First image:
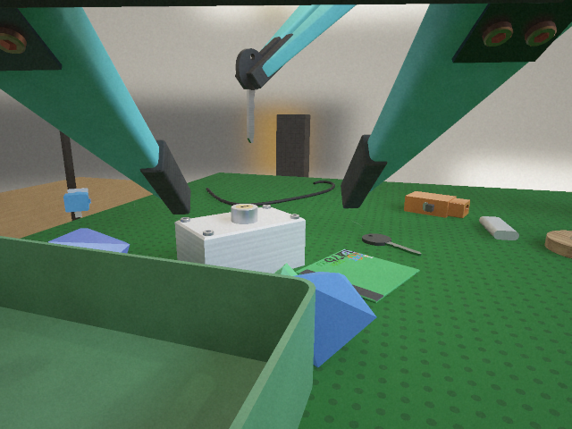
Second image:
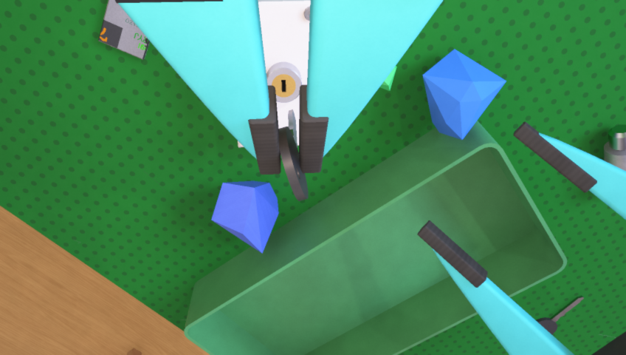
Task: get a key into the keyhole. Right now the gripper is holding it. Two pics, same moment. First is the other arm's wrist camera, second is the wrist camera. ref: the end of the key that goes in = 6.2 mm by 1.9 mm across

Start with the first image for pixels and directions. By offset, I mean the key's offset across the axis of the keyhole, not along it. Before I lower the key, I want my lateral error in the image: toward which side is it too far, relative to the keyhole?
The right.
